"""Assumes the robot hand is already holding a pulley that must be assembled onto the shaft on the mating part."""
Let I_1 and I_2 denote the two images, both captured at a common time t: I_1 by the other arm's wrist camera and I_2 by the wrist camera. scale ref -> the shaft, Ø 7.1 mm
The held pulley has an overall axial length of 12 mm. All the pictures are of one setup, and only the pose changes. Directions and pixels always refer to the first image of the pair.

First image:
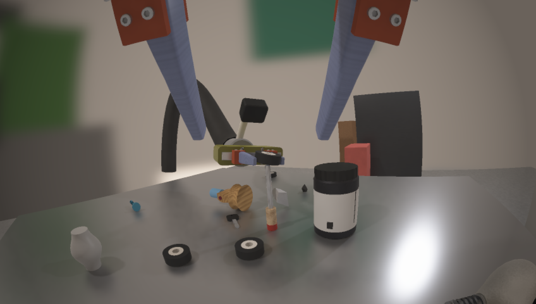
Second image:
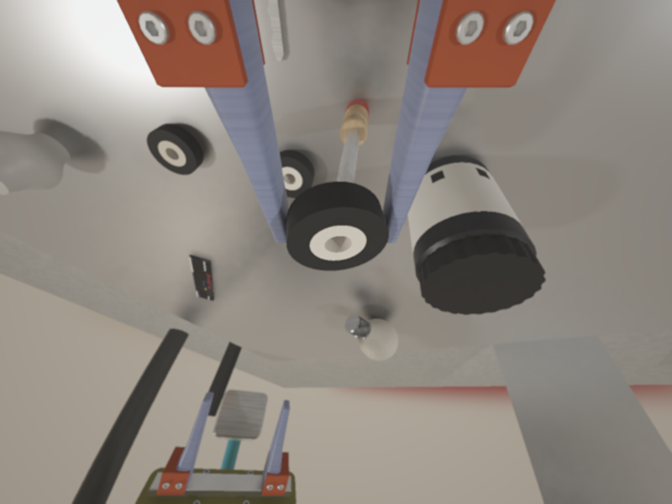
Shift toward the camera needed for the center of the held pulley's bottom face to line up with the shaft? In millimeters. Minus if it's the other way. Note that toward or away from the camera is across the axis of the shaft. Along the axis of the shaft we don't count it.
-4.6
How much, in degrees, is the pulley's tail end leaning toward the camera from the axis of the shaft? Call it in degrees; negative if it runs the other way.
1
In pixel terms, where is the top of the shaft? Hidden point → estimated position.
(267, 165)
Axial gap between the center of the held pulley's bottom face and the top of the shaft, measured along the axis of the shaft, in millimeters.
5.0 mm

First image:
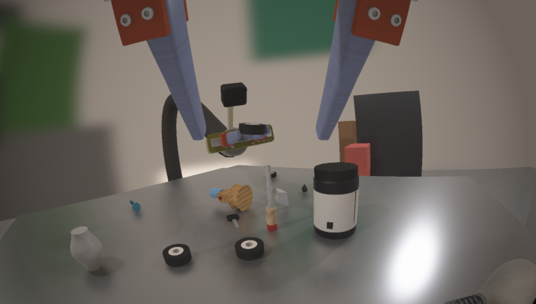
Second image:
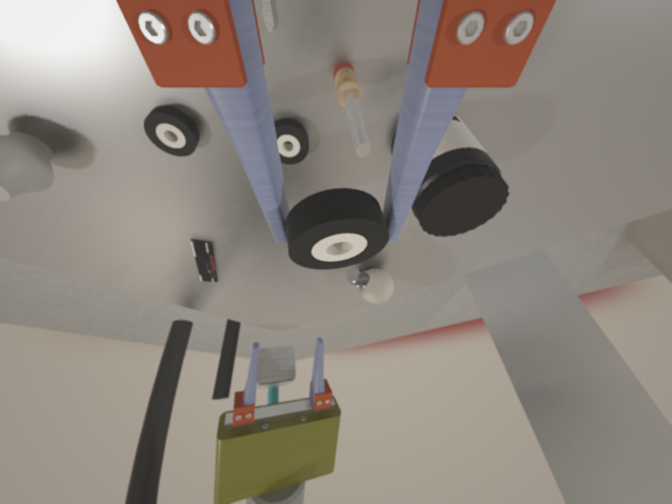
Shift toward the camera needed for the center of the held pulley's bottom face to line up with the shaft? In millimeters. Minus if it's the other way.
-4.9
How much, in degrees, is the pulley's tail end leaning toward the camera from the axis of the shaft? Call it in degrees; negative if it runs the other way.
6
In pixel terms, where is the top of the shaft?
(267, 165)
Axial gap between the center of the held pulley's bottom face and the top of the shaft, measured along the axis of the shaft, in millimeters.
44.2 mm

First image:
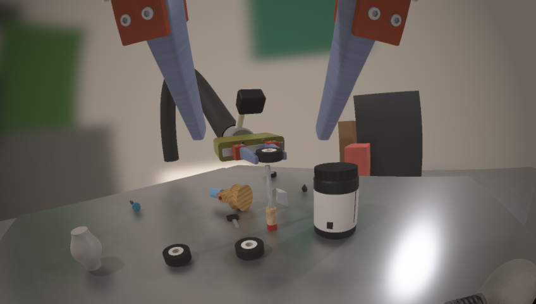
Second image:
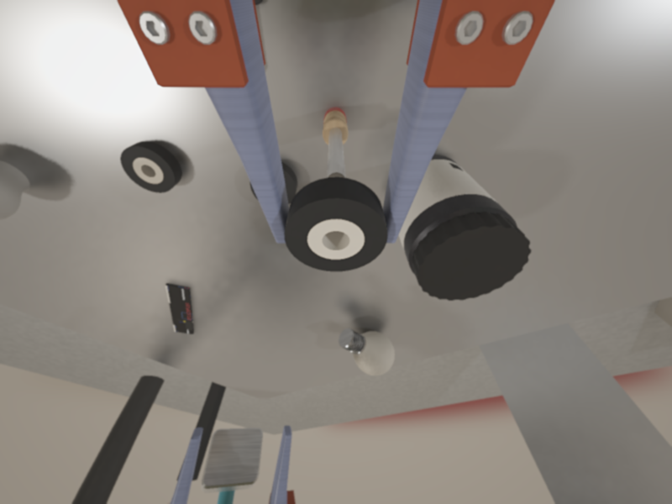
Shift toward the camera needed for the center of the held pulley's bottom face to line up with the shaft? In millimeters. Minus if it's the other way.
-9.2
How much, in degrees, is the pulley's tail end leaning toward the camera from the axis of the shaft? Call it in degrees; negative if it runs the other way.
6
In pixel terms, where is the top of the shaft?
(267, 165)
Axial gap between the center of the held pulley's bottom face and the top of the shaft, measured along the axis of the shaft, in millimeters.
9.3 mm

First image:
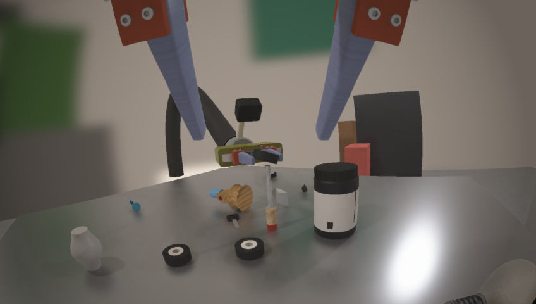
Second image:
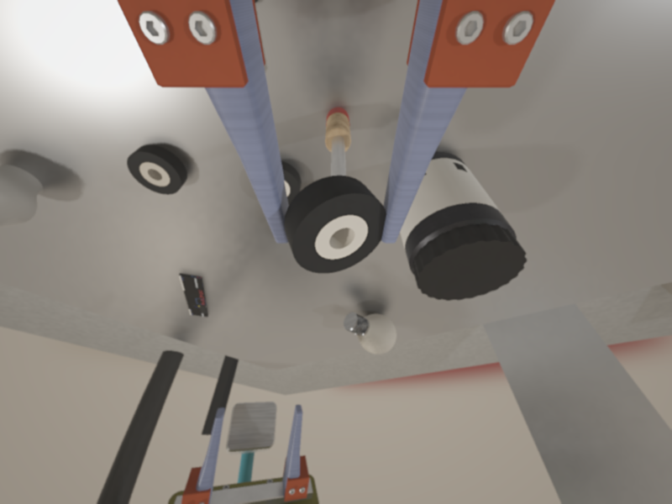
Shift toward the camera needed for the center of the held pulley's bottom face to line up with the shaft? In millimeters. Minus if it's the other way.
-0.4
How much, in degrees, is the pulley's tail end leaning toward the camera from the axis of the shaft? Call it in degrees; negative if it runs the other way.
-9
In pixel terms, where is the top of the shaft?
(267, 165)
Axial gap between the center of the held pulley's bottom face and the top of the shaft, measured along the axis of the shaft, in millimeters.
6.2 mm

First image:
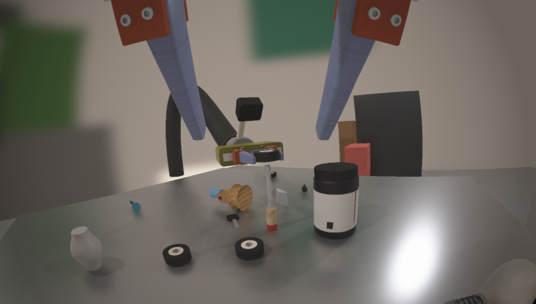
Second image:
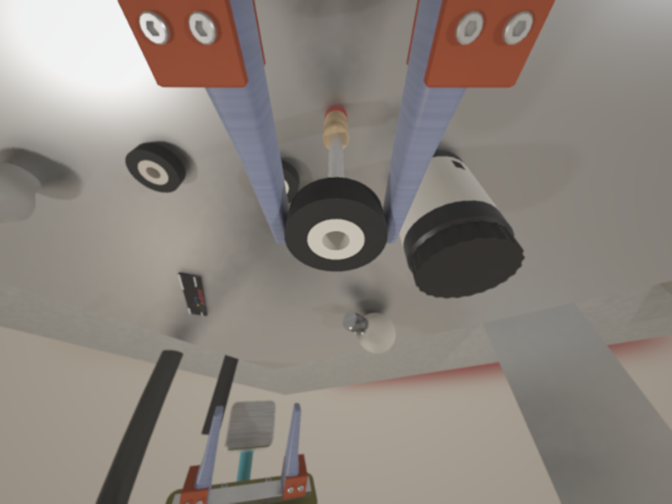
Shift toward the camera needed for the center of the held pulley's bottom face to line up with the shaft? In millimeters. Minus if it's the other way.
0.0
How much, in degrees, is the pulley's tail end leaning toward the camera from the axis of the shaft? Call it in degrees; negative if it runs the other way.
0
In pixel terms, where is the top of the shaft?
(267, 165)
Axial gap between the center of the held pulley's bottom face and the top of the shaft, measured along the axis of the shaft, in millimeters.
7.2 mm

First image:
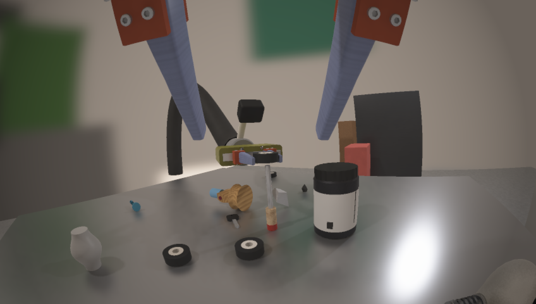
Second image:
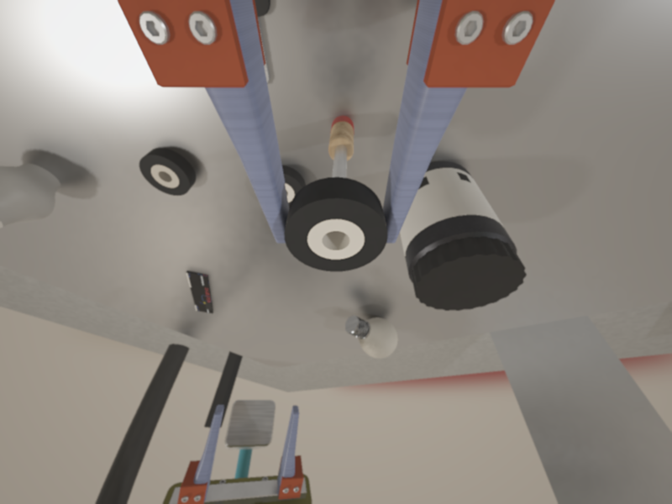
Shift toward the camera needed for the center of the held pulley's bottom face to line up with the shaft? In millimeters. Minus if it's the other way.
5.1
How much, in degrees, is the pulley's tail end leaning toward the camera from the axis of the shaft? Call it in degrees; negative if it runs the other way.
-1
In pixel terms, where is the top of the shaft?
(267, 165)
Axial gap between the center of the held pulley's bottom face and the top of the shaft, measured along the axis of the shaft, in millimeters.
4.5 mm
